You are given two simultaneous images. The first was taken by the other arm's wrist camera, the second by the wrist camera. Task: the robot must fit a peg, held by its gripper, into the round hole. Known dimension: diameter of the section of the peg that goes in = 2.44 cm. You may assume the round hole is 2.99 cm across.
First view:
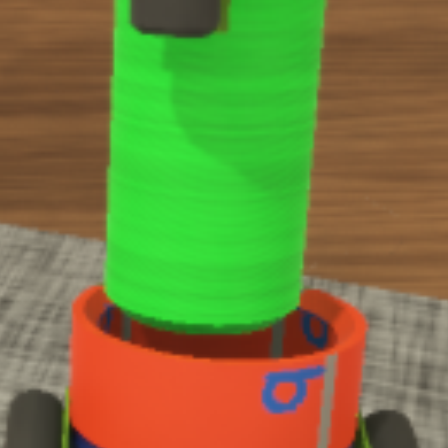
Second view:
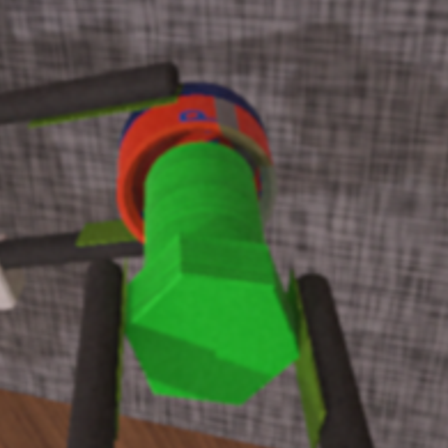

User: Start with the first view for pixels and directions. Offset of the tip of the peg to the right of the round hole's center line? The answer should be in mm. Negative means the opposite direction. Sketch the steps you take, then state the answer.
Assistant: Tip at [200, 307], round hole at [218, 313]
Gap along the axis ≈ 0.2 mm
Pushed straight in, it lands at [200, 309]
Its miss has a component of 17.7 px to the left
Scale that way ≈ 8.0 px/mm
Offset = 17.7 / 8.0 = 2.2 mm
Answer: -2.2

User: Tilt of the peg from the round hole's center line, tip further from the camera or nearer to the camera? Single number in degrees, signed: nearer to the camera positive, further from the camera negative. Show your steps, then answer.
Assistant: If it were straight, the peg would be seen about 72° from end-on
It's seen about 71° from end-on
Its tail end leans 72 - 71 = 1° nearer to the camera, so its tip points further from the camera
Answer: -1

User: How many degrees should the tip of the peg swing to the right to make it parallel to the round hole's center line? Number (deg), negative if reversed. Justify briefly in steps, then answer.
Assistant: Tip at [200, 307]
30 mm back along its center line: [215, 68]
If it were straight, that would be at [216, 68]
The difference has a component of 1.1 px to the left
At about 8.44 px/mm, that's 1.1 / 8.44 = 0.1 mm
Its tail end leans asin(0.1 / 30) = 0° that way
Answer: 0
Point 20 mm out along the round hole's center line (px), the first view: [229, 155]
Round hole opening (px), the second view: [196, 193]
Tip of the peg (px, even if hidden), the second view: [199, 185]
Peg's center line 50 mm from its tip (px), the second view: [210, 324]
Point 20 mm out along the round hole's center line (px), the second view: [200, 242]
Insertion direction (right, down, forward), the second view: [0.07, -0.52, 0.85]
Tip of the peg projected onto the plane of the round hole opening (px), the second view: [199, 184]
